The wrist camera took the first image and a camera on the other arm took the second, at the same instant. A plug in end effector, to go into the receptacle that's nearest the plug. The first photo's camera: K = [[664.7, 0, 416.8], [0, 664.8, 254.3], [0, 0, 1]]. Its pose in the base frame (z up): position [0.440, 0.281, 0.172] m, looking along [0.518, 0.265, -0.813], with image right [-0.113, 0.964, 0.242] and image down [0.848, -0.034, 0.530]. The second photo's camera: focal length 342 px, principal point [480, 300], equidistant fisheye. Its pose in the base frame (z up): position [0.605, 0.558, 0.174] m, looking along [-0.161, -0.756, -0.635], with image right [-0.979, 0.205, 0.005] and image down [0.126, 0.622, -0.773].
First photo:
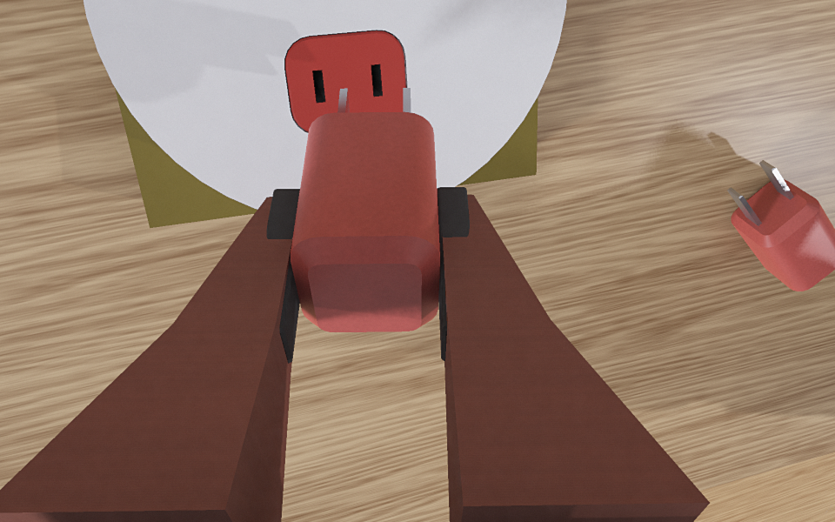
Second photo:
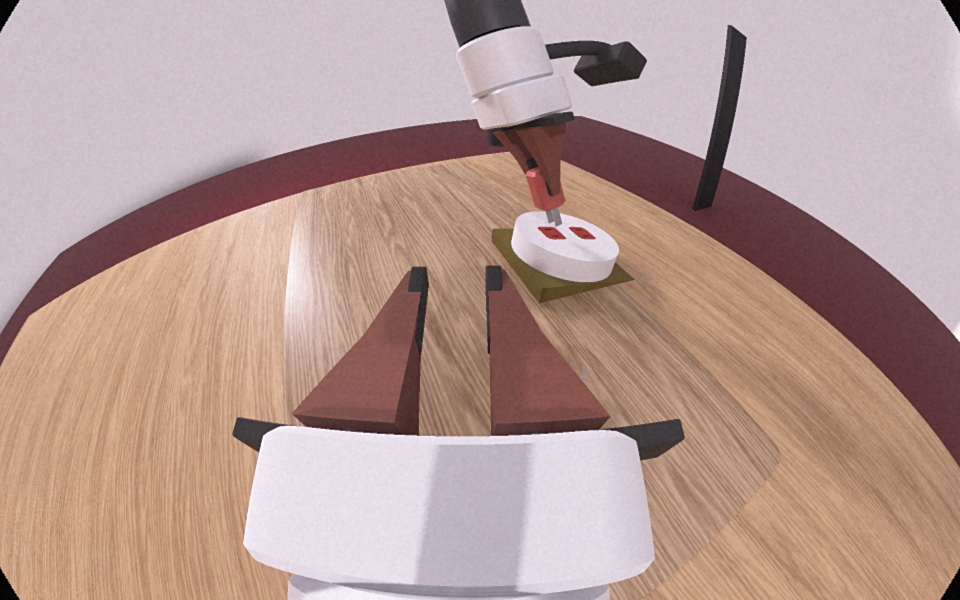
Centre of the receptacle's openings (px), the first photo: [348, 83]
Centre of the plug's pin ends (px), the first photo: [376, 100]
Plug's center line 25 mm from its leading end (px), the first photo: [372, 183]
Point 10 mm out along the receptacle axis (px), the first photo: [355, 92]
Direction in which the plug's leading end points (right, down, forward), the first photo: [-0.01, -0.75, 0.66]
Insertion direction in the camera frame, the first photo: [-0.24, -0.40, 0.88]
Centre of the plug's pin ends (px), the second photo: [555, 223]
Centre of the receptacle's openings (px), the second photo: [551, 232]
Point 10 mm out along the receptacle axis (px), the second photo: [554, 222]
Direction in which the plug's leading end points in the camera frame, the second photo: [0.33, 0.80, 0.50]
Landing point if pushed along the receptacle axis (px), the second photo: [552, 234]
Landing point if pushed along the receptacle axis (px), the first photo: [367, 90]

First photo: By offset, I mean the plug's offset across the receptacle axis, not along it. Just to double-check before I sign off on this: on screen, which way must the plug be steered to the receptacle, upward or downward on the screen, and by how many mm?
Upward, 2 mm

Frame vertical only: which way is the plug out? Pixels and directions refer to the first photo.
Toward the bottom

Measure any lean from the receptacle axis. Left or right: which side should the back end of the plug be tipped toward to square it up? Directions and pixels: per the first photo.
Right

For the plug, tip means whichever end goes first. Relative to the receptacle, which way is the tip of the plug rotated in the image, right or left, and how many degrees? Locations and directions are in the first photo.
Right, 12 degrees

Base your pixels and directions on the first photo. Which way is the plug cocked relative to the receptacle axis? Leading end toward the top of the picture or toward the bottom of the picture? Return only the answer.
Up

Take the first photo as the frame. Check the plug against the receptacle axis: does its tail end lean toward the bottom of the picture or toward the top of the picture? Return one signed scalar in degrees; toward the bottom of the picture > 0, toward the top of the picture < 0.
+24

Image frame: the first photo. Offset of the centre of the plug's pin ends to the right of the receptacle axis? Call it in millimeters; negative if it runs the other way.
+4

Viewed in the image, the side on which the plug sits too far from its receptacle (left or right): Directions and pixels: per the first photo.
Right

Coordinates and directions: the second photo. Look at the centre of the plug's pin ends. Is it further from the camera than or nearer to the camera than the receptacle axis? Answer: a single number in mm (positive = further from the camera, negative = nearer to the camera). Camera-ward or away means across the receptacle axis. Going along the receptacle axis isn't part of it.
-4

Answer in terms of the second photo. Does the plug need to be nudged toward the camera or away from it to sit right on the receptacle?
Away from it
